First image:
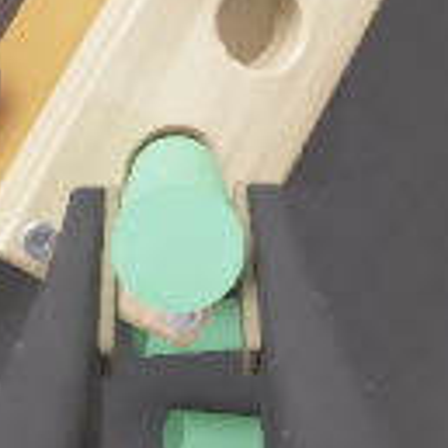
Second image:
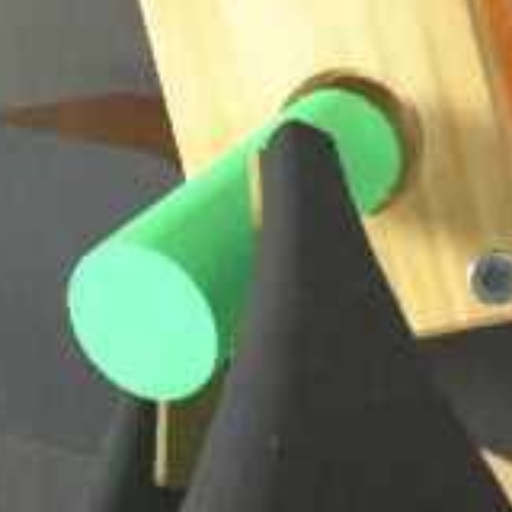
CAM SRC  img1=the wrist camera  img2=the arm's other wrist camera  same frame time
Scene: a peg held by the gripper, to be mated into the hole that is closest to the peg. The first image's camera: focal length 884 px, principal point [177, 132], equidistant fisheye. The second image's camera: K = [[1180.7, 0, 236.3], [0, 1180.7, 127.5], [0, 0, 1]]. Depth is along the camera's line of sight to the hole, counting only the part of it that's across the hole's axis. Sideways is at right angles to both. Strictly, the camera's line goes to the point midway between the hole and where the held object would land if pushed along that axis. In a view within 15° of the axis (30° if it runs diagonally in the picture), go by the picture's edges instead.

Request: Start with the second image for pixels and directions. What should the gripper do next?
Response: Swing the peg's rear end 13.2° right and 14.6° up in the image, pivoting on its tip. Shift the peg 0.5 mm right and 0.6 mm up in the image. Then slide it straight in.
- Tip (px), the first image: [176, 182]
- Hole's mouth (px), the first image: [175, 179]
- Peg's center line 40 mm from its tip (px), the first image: [177, 243]
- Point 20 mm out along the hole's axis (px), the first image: [224, 201]
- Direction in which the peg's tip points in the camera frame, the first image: [-0.01, -0.12, 0.99]
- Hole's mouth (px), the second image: [347, 143]
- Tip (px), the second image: [339, 150]
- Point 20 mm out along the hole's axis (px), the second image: [314, 162]
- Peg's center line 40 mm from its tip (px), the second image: [159, 306]
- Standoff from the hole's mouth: 2.6 mm
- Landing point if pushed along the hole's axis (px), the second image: [342, 148]
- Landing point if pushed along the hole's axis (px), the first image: [170, 180]
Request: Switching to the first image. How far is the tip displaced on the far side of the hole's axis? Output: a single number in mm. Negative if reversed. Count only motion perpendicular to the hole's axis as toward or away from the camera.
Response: -0.7
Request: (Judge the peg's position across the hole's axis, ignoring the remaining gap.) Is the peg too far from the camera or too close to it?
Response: Too close to the camera, by 0.7 mm.
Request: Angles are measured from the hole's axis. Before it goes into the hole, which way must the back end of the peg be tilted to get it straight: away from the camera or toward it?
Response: The back end must be tilted 17.8° away from the camera.
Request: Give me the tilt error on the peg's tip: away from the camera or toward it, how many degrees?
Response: Away from the camera, 17.8°
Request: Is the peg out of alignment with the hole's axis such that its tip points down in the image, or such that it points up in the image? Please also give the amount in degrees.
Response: Up, 8.9°
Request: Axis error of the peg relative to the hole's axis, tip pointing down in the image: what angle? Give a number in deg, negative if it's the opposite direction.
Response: -8.9
